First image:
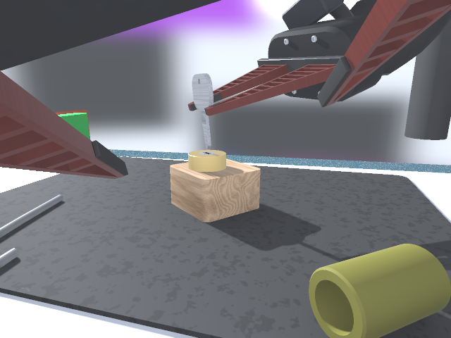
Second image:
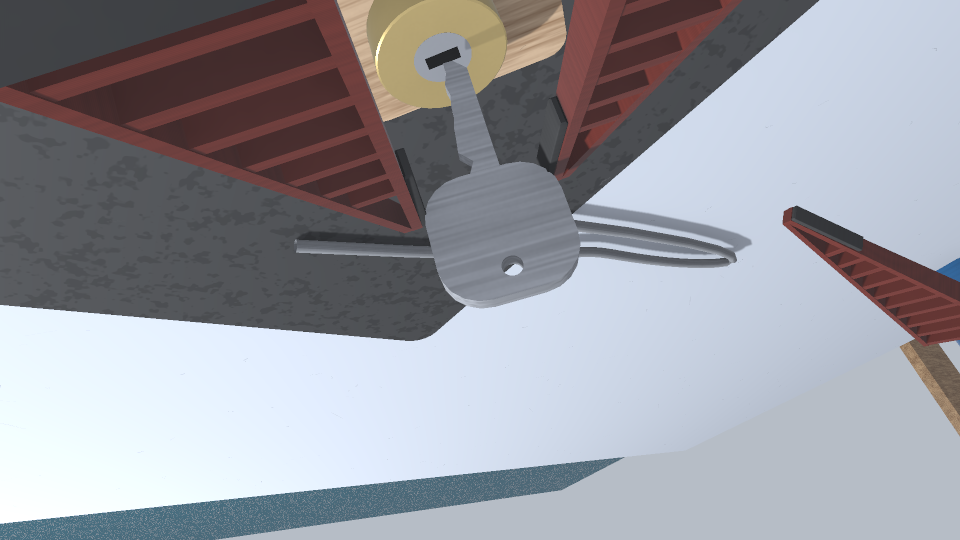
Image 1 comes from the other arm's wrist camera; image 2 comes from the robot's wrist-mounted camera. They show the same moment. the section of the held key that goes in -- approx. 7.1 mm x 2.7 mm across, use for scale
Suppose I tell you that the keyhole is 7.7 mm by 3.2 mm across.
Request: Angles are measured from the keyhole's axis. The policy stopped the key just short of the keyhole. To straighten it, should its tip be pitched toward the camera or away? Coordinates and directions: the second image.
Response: Its tip should be pitched away from the camera.
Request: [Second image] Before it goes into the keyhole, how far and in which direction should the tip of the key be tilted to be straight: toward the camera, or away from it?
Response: 5° away from the camera
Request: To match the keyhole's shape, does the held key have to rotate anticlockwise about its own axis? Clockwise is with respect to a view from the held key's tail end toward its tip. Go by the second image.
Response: yes
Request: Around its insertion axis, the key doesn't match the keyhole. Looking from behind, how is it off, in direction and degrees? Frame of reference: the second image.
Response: Clockwise by 7°
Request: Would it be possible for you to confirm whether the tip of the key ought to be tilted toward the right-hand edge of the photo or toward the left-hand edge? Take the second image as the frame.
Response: It ought to be tilted toward the left-hand edge.
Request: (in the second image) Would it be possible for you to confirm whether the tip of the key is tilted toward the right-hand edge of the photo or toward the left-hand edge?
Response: It is tilted toward the right-hand edge.
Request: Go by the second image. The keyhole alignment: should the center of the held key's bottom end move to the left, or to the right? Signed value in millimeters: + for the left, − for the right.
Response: +1
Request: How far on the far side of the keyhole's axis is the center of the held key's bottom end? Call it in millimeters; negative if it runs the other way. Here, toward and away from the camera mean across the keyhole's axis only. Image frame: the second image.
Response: 0
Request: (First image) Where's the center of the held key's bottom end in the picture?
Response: (208,148)
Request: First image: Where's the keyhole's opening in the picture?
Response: (207,153)
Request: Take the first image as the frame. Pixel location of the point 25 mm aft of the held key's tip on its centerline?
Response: (204,116)
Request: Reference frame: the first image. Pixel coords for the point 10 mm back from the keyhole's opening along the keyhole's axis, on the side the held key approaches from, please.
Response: (207,140)
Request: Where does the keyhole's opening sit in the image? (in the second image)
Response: (443,58)
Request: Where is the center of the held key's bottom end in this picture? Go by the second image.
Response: (448,66)
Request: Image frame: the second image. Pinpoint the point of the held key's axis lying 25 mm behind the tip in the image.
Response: (477,157)
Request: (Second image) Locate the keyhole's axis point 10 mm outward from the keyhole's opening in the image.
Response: (453,88)
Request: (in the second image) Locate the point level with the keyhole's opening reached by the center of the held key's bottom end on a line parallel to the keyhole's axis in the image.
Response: (444,55)
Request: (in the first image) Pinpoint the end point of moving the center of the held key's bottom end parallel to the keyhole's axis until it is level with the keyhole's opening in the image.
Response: (208,153)
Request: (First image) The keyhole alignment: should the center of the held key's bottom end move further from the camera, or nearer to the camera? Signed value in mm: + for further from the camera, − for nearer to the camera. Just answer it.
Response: 0
